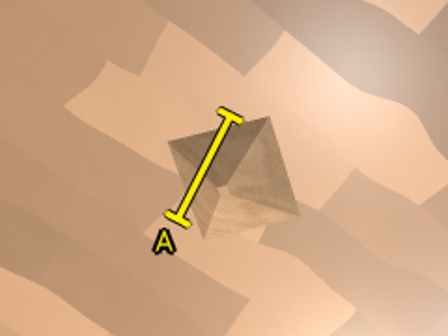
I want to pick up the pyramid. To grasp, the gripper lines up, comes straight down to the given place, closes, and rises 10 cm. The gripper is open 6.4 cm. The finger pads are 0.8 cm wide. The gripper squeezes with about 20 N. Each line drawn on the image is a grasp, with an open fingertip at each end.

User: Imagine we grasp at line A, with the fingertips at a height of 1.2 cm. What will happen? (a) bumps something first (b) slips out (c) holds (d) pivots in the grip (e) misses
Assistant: b
